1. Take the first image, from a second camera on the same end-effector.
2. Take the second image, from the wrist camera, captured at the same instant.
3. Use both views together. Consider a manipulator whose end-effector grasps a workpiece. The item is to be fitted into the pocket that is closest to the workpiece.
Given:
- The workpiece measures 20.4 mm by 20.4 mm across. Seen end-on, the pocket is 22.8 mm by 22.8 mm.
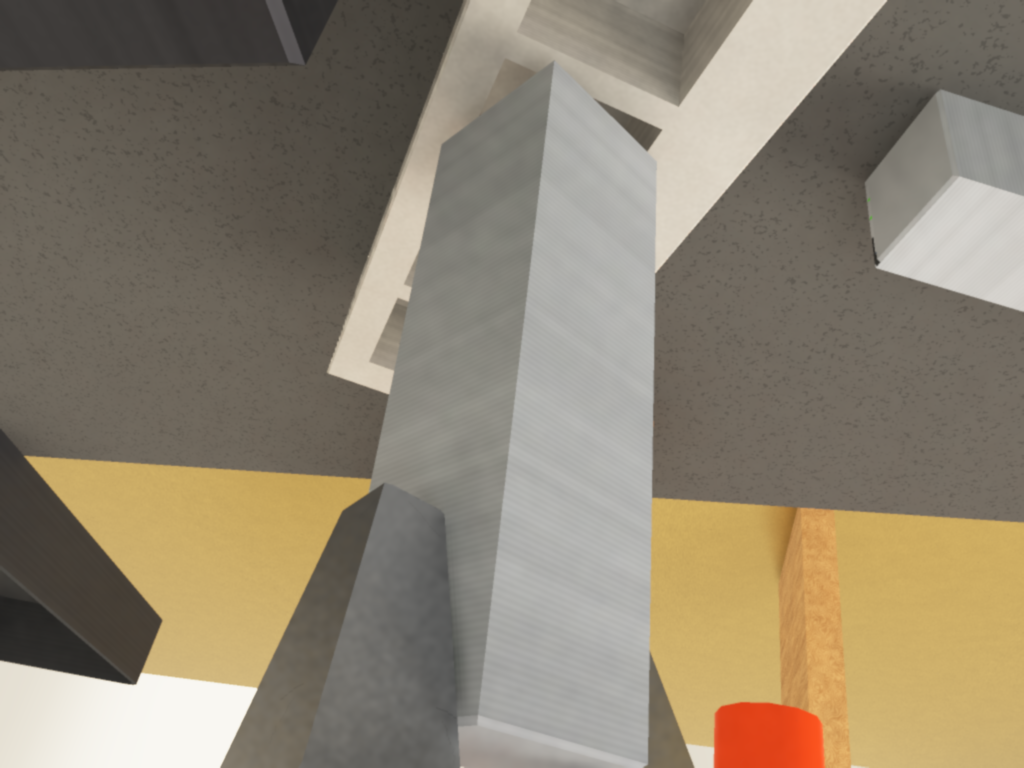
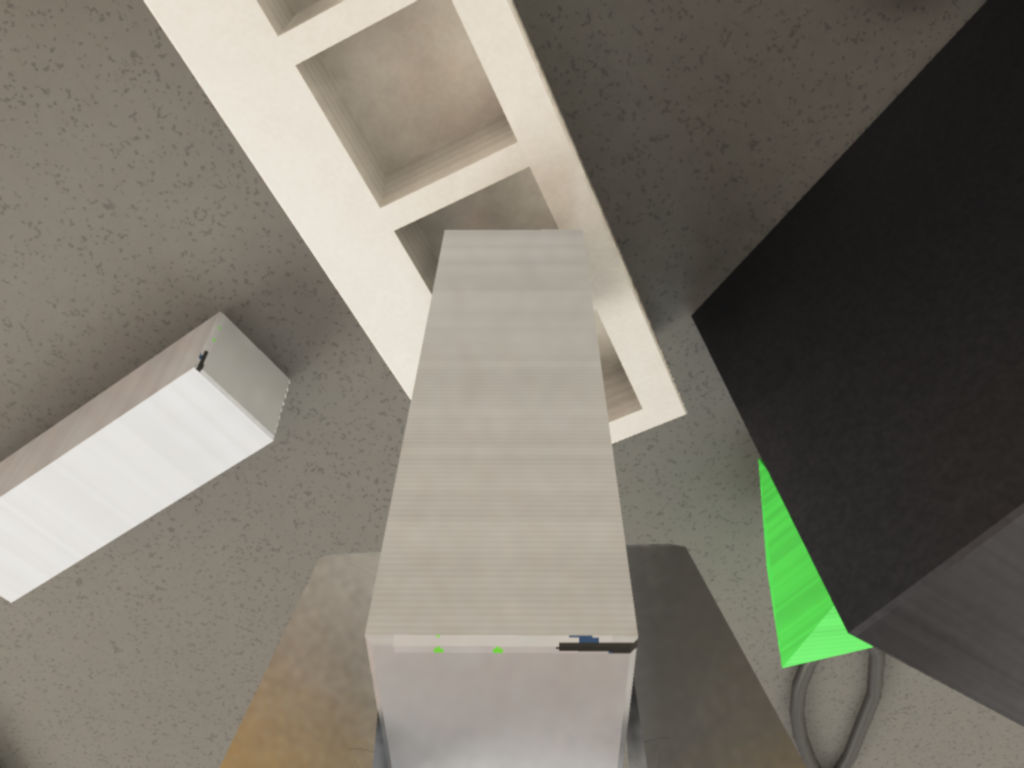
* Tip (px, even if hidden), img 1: [548, 149]
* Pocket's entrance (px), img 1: [550, 156]
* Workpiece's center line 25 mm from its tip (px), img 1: [532, 297]
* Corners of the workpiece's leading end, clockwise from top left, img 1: [448, 141], [554, 62], [650, 157], [544, 220]
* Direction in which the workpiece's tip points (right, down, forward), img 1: [0.10, -0.85, 0.52]
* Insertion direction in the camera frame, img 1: [0.16, -0.81, 0.56]
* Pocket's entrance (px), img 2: [493, 261]
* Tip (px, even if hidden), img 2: [514, 289]
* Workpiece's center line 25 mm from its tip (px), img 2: [511, 379]
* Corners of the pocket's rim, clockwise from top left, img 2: [393, 230], [529, 166], [587, 289], [461, 344]
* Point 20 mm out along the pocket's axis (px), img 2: [499, 324]
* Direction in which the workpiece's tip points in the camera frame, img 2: [0.01, -0.57, 0.82]
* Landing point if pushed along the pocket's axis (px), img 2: [512, 278]
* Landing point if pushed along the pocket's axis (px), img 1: [552, 131]

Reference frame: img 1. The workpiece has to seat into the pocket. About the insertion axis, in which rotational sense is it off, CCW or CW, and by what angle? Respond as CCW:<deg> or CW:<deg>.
CW:24

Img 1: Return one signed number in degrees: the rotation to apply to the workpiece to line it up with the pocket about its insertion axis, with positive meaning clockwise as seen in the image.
-24

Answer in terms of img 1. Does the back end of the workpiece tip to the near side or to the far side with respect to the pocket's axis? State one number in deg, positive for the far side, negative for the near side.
3

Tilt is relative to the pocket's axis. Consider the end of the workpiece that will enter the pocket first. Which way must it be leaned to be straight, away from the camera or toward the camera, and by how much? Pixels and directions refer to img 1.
Away from the camera, 3°

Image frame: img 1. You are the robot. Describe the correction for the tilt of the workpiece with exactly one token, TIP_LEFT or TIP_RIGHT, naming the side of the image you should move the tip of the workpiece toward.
TIP_RIGHT

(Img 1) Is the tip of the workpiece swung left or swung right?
It's swung left.

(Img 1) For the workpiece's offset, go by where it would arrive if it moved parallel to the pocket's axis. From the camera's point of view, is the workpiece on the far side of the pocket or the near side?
The near side

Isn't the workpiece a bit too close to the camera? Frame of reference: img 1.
Yes
